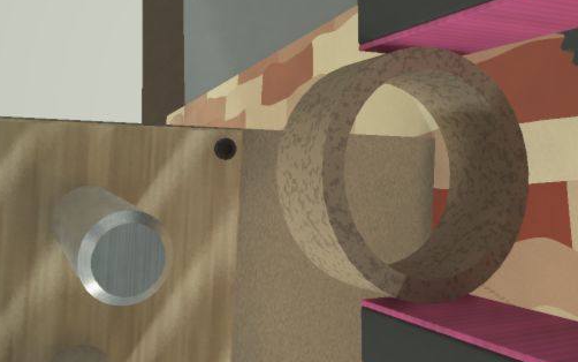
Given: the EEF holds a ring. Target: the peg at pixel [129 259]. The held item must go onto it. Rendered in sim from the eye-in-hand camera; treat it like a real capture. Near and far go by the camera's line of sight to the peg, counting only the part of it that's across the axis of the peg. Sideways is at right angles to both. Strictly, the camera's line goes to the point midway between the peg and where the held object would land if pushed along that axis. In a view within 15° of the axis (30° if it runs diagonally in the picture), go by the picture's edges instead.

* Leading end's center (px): (377, 172)
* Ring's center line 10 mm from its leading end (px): (416, 172)
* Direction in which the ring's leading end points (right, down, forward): [-0.43, 0.09, 0.90]
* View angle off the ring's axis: 33°
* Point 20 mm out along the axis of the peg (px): (155, 285)
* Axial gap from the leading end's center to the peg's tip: 32.8 mm
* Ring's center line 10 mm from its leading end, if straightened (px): (416, 177)
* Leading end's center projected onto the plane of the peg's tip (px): (288, 161)
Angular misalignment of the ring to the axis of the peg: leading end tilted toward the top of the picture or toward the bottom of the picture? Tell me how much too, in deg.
4° down
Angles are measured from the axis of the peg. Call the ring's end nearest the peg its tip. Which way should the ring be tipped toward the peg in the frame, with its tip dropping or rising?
rising
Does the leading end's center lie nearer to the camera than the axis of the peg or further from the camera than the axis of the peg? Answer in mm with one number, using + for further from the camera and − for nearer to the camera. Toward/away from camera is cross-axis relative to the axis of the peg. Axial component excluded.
+22.6
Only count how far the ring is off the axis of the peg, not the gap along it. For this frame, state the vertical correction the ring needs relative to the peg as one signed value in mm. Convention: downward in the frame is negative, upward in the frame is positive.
-27.6 mm
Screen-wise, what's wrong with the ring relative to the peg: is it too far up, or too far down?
It's too far up on the screen.
